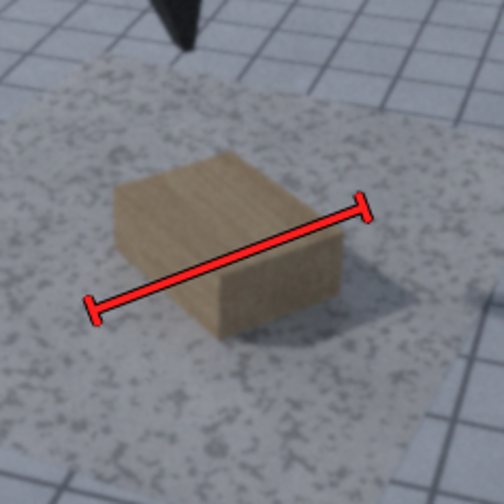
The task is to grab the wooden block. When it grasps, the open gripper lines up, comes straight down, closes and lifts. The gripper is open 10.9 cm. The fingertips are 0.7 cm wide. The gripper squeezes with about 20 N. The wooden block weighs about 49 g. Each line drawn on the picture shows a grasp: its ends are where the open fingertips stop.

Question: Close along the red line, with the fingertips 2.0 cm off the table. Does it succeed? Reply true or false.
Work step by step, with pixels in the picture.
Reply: Open fingertips: (92, 310) and (363, 207)
Way in: clear.
The fingers overlap it by 0.5 cm from their tips.
Width at the pads: 5.0 cm
Once gripped, the pads press on it about 5° from head-on.
Weight: about 49 g
Center of mass: (225, 240), 2.0 cm horizontally from the middle of where it's gripped
The pads can hold that.
Answer: true
